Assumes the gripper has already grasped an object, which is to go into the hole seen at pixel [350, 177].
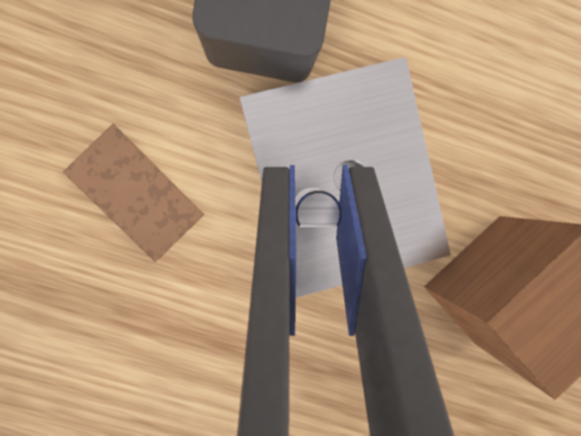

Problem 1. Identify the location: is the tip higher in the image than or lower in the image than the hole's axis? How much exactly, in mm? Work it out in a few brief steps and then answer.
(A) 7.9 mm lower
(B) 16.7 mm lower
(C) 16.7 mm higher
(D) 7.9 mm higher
Tip at (311, 205), hole at (350, 177)
Gap along the axis ≈ 15.4 mm
Pushed straight in, it lands at (305, 203)
Its miss has a component of 26.4 px down in the image
Scale that way ≈ 3.33 px/mm
Offset = 26.4 / 3.33 = 7.9 mm
Answer: A
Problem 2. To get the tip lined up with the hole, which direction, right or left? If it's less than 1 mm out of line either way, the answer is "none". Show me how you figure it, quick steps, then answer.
Tip at (311, 205), hole at (350, 177)
Gap along the axis ≈ 15.4 mm
Pushed straight in, it lands at (305, 203)
Its miss has a component of 45.5 px left
Scale that way ≈ 3.29 px/mm
Offset = 45.5 / 3.29 = 13.8 mm
Answer: right
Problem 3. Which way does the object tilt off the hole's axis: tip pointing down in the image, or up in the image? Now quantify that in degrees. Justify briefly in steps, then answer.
Tip at (311, 205)
20 mm back along its center line: (316, 211)
If it were straight, that would be at (323, 208)
The difference has a component of 2.8 px down in the image
At about 4.63 px/mm, that's 2.8 / 4.63 = 0.6 mm
Its tail end leans asin(0.6 / 20) = 2° that way, so its tip points up in the image
Answer: 2° up
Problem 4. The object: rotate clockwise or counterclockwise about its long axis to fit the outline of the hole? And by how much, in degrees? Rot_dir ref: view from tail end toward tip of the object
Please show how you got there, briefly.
Across its tip, its midline runs from (296, 205) to (327, 205)
Matched to the hole, that would run from (296, 209) to (326, 201)
So it's rolled about 14° clockwise
Answer: 14° counterclockwise
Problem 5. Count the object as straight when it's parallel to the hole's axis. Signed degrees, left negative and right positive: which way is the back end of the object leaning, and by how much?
-4°
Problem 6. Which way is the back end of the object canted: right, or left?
It's canted left.
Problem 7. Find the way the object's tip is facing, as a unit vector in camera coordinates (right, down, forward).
[0.00, -0.09, 1.00]
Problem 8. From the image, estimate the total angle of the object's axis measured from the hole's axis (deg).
5
